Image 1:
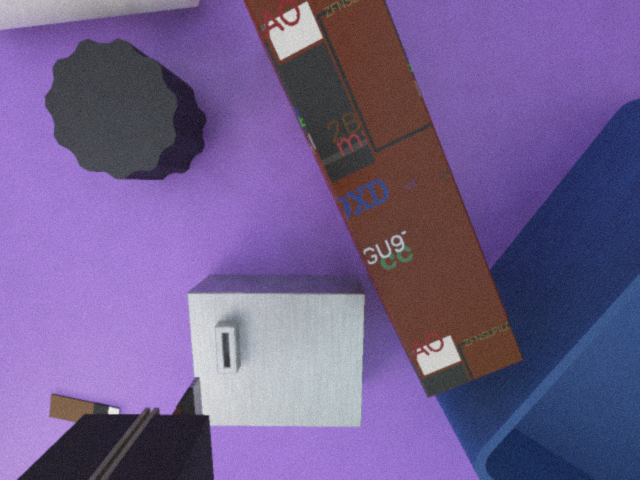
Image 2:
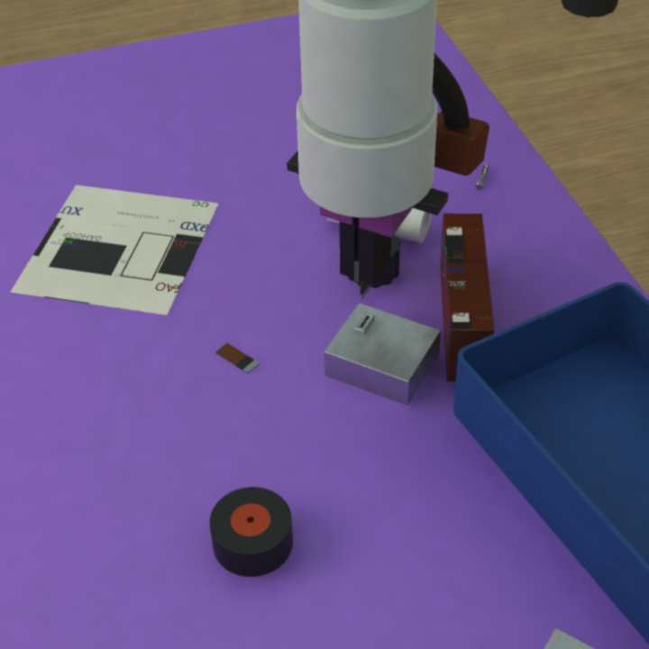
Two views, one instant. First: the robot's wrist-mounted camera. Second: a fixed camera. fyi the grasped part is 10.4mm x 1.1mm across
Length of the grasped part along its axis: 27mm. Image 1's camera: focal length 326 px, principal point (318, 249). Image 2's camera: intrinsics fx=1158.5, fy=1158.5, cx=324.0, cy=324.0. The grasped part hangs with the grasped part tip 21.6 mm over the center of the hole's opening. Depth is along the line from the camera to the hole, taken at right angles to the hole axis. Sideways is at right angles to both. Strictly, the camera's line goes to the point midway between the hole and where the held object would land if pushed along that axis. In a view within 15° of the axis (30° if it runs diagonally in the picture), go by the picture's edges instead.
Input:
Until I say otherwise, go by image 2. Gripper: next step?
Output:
It's lined up and straight, so push it straight in.
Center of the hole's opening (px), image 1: (225, 350)
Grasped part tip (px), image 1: (199, 397)
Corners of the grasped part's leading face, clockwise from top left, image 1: (195, 377), (199, 377), (203, 416), (198, 416)
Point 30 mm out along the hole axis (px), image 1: (184, 422)
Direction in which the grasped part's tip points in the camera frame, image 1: [0.01, -0.20, 0.98]
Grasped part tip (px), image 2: (365, 294)
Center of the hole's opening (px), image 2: (364, 321)
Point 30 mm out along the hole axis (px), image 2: (365, 283)
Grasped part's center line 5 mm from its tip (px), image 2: (365, 288)
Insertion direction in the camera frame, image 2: [0.02, 0.71, 0.70]
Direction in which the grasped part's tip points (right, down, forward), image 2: [0.02, 0.71, 0.70]
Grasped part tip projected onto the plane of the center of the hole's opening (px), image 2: (364, 321)
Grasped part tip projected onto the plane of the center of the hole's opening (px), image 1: (225, 350)
